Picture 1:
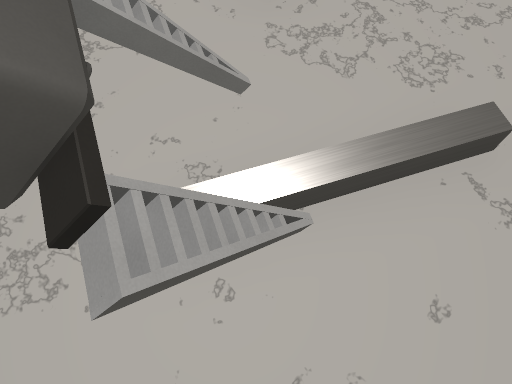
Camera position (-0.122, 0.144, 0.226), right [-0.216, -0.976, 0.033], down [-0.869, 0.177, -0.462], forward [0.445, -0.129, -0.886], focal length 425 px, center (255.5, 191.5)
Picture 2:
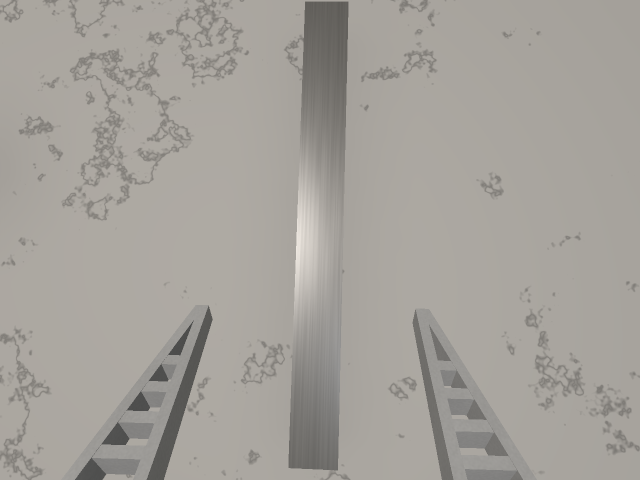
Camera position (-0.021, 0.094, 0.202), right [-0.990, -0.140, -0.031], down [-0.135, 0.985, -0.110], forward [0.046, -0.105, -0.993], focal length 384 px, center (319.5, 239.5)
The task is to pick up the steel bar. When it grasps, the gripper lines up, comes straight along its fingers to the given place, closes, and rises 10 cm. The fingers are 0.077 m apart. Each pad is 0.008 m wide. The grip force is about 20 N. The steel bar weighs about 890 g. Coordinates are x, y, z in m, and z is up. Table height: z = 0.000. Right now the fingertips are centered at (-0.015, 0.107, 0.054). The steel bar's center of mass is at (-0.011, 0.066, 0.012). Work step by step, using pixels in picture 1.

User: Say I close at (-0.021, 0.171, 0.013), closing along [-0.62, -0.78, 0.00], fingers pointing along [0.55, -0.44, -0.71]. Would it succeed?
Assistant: Open fingertips: (96, 190) and (217, 249)
Their height above the table: 0.013 m
Way in: clear.
The fingers overlap it by 0.017 m from their tips.
They meet a corner or a slope.
That's too steep for friction to hold.
Answer: No.
